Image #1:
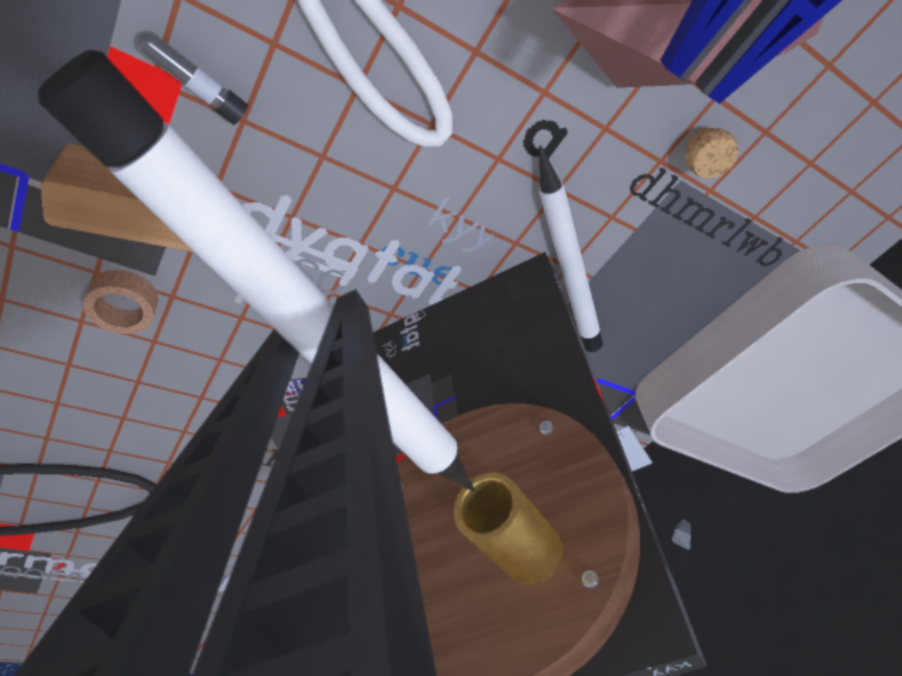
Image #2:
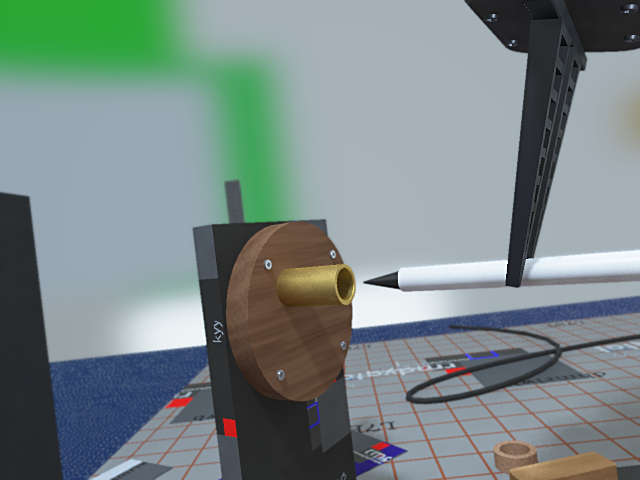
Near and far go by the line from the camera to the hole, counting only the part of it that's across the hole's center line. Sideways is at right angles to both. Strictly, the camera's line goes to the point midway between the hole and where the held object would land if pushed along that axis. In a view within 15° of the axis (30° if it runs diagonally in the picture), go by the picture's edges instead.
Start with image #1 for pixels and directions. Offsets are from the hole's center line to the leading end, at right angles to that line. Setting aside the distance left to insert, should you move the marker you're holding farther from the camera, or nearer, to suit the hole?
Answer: Farther
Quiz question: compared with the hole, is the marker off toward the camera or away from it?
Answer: Toward it
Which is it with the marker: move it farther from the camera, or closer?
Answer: Move it farther from the camera, 1 mm.
